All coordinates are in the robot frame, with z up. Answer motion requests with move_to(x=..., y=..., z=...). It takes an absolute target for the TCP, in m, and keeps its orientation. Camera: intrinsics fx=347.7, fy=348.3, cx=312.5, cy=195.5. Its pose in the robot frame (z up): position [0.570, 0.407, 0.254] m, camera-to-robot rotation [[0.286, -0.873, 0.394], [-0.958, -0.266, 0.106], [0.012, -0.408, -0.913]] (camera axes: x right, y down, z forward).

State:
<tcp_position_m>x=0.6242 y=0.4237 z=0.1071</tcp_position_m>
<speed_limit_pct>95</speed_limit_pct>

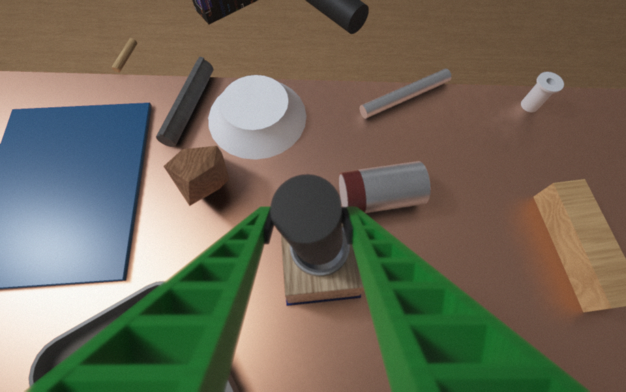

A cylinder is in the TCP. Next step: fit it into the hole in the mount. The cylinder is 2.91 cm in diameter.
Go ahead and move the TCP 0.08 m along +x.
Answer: move_to(x=0.7042, y=0.4237, z=0.1071)
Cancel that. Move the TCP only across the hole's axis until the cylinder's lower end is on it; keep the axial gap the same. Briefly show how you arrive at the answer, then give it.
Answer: Now at x=0.6242 y=0.4237 z=0.1071
Move by x=0.0007 y=-0.0012 z=0.0000
x: 0.6242 + 0.0007 = 0.6249
y: 0.4237 - 0.0012 = 0.4225
z: 0.1071 + 0.0000 = 0.1071
So: move_to(x=0.6249, y=0.4225, z=0.1071)
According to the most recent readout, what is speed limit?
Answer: 95%
